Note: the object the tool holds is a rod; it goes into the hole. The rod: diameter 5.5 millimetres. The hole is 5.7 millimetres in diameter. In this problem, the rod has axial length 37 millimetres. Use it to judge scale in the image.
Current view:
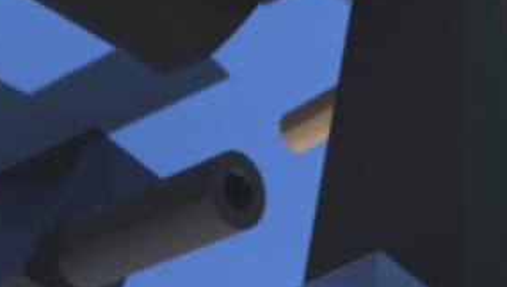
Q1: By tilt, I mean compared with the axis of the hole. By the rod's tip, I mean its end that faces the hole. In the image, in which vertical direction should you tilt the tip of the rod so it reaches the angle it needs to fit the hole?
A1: Up
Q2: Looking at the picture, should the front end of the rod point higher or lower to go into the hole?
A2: higher
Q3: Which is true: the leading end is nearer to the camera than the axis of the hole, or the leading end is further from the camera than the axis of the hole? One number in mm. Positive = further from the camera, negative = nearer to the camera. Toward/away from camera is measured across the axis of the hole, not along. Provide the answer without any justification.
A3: -3
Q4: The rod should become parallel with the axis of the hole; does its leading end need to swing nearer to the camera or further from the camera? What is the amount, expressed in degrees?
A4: Further, 1°
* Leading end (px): (294, 132)
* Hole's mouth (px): (238, 189)
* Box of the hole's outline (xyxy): [223, 169, 252, 210]
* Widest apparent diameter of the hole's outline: 42 px
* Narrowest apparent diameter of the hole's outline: 28 px
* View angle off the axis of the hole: 49°
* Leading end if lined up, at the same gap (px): (318, 156)
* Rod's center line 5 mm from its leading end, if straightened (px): (324, 119)
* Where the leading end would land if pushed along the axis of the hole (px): (213, 166)
